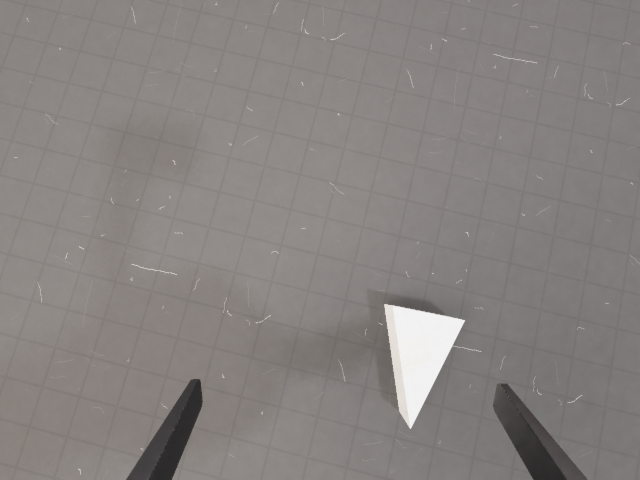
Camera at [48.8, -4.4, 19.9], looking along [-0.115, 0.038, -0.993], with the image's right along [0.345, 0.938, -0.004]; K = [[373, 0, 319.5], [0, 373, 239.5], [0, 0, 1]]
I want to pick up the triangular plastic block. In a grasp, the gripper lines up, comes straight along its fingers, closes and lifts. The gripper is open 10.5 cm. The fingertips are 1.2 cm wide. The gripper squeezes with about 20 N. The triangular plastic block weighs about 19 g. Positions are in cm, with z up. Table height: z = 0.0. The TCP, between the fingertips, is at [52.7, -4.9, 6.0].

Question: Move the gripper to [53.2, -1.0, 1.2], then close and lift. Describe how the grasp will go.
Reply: It's held firmly, and lifts cleanly.
